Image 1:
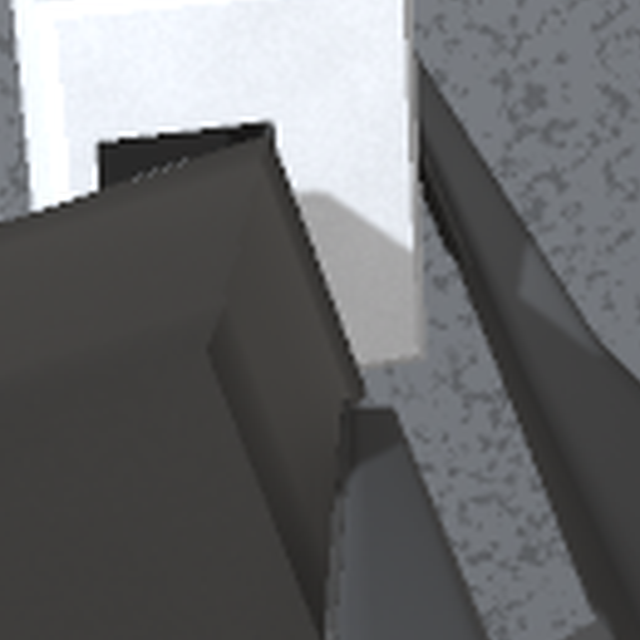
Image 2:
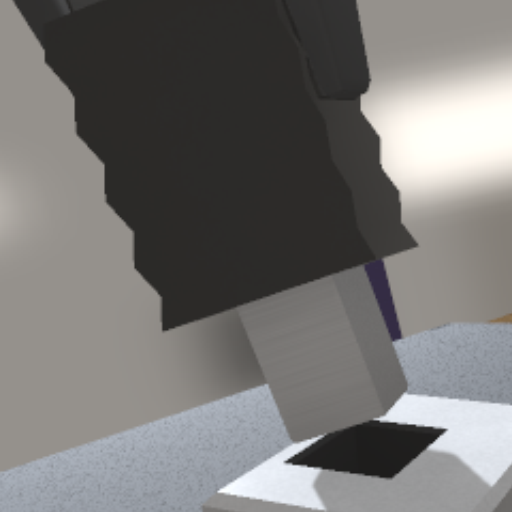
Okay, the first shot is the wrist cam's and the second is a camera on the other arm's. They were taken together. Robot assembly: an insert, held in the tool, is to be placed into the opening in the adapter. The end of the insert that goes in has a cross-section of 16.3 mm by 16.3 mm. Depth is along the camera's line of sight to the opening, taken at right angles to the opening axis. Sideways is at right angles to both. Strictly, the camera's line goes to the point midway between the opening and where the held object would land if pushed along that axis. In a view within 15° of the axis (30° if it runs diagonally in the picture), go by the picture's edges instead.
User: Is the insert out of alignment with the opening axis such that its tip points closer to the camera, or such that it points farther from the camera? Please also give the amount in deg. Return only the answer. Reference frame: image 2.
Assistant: Closer, 10°

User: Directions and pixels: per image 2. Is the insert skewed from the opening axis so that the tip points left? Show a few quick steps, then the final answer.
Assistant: Tip at (354, 415)
50 mm back along its center line: (242, 129)
If it were straight, that would be at (323, 109)
The difference has a component of 86.9 px left
At about 6.74 px/mm, that's 86.9 / 6.74 = 12.9 mm
Its tail end leans asin(12.9 / 50) = 15° that way, so its tip points right
Answer: No

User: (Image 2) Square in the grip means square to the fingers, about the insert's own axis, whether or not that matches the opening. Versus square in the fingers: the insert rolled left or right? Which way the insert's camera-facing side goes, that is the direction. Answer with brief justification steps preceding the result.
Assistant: Across its tip, its midline runs from (313, 428) to (396, 402)
Square in the fingers, that would run from (321, 422) to (390, 407)
So it's rolled about 19° right
Answer: Right

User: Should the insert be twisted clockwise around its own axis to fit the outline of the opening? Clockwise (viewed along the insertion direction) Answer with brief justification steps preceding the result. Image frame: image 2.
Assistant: Across its tip, its midline runs from (313, 428) to (396, 402)
Matched to the opening, that would run from (319, 423) to (391, 406)
So it's rolled about 16° counterclockwise
Answer: Yes

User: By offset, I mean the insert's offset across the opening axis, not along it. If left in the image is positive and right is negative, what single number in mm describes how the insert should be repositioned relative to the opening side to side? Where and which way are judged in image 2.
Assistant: -2.0 mm

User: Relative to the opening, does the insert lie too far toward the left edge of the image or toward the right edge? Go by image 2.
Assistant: It lies too far toward the left edge.
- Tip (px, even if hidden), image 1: (181, 236)
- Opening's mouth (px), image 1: (192, 216)
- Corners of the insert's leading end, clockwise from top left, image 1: (90, 194), (223, 150), (271, 277), (140, 319)
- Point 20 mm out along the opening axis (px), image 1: (229, 274)
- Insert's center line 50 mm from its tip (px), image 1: (100, 450)
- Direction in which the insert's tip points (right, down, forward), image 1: [0.01, -0.24, 0.97]
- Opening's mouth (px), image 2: (369, 445)
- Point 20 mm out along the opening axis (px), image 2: (359, 333)
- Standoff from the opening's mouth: 5.4 mm
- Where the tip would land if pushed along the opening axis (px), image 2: (357, 444)
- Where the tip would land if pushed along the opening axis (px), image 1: (172, 221)

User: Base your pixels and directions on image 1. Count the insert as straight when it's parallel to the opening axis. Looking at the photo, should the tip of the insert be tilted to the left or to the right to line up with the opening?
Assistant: To the left.

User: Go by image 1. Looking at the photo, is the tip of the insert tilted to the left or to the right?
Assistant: To the right.
